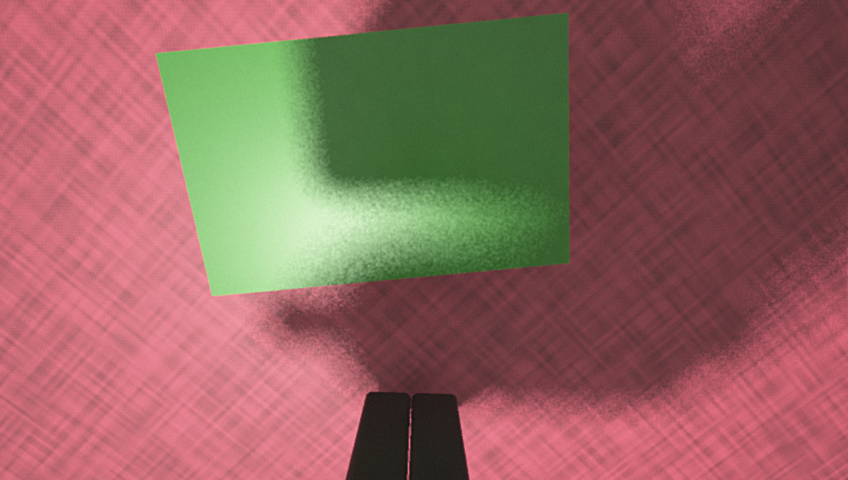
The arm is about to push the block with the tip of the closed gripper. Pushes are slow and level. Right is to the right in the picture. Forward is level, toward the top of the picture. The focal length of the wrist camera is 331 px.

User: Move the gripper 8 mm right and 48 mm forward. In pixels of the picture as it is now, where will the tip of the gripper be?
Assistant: (448, 207)

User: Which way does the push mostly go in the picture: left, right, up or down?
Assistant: up

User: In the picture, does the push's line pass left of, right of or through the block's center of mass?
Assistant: Right of it

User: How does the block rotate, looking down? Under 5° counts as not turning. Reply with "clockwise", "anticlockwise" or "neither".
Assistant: anticlockwise
